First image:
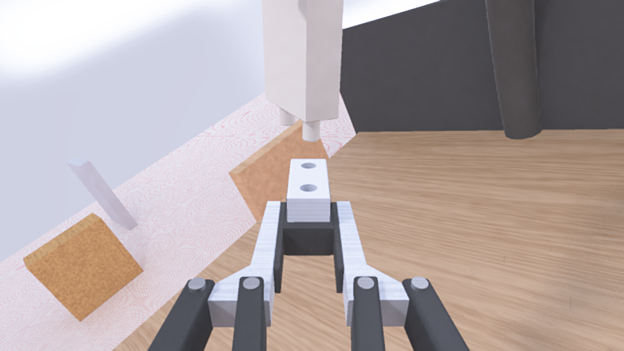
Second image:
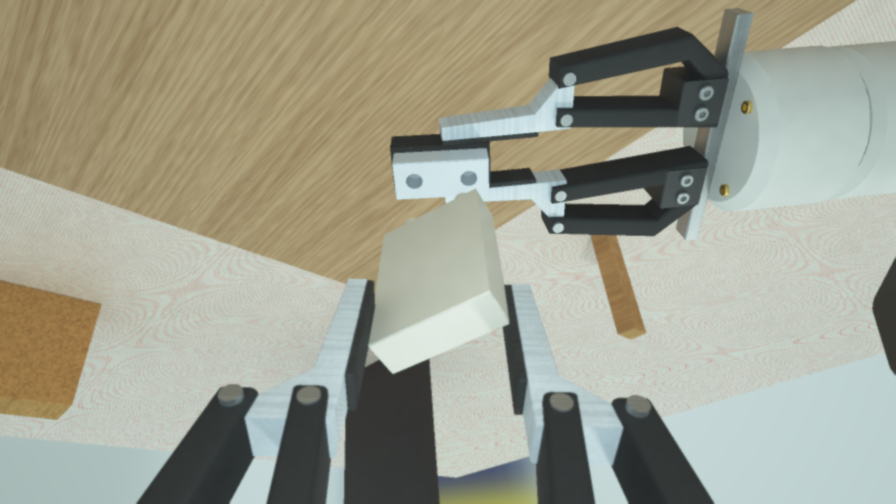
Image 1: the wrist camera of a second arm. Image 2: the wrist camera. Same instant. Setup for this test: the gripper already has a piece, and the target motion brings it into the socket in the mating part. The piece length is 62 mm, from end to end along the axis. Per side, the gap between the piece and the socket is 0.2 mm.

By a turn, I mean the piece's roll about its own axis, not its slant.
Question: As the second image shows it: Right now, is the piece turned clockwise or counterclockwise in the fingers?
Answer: Counterclockwise
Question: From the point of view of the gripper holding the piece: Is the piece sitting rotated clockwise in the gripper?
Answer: No
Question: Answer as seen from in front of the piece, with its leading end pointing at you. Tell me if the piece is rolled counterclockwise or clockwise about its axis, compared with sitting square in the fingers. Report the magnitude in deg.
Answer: 32° clockwise
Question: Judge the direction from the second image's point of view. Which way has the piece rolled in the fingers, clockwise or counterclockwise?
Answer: Counterclockwise
